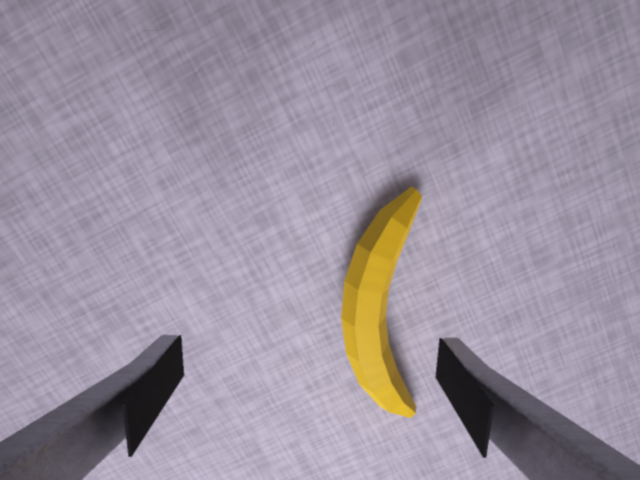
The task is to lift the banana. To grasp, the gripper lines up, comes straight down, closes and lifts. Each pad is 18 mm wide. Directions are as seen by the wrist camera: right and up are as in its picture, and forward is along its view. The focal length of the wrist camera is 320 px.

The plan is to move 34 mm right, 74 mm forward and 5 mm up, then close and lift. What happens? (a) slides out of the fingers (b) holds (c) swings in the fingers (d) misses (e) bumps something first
b

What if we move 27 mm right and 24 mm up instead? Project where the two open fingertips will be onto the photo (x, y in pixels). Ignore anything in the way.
(250, 295) and (502, 299)

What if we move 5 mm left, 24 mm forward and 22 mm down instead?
(194, 382) and (408, 384)

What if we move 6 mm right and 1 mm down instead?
(198, 358) and (451, 360)

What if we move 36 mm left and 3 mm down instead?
(95, 363) and (350, 365)

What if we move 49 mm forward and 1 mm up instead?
(220, 321) and (405, 323)

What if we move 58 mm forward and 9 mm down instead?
(224, 335) and (401, 337)

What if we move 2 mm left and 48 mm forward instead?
(216, 323) and (402, 326)
